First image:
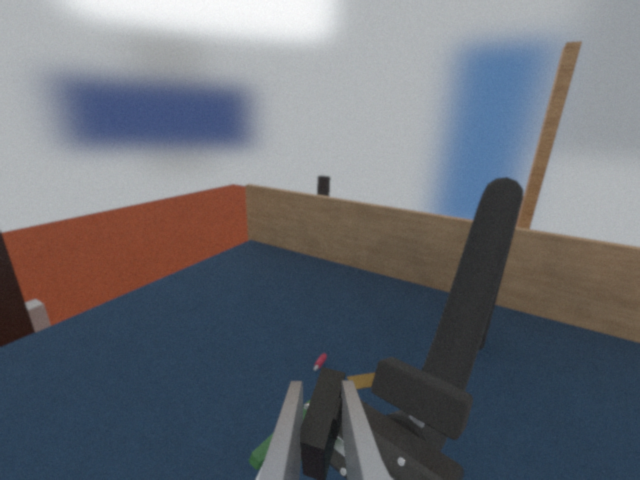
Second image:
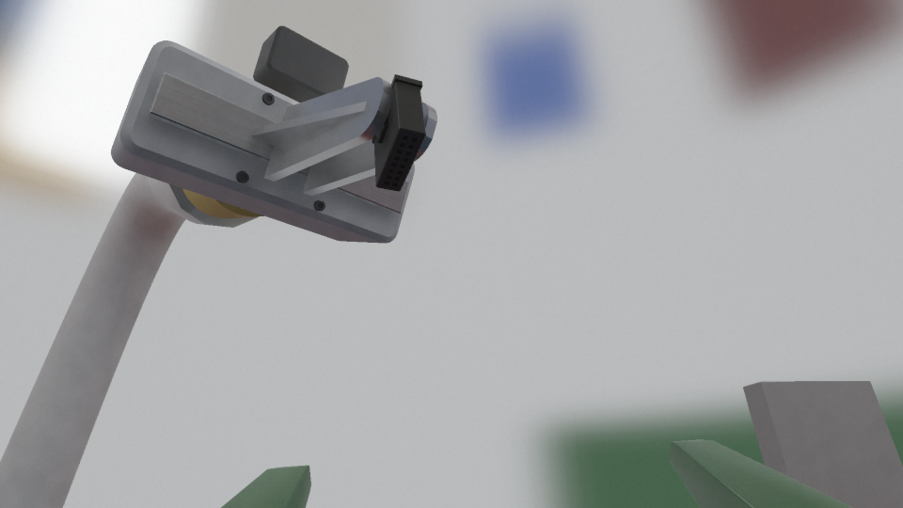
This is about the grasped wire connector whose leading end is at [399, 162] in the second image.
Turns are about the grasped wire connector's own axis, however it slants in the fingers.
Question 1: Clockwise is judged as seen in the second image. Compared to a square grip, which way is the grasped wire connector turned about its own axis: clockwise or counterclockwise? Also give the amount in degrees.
Counterclockwise, 18°

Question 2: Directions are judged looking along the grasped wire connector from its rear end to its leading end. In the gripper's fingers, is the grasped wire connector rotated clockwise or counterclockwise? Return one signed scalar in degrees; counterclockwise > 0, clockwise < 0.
-18

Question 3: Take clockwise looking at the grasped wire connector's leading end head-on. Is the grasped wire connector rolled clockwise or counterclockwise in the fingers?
Counterclockwise

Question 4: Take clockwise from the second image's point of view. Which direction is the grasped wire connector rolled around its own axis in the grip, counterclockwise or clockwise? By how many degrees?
Counterclockwise, 18°
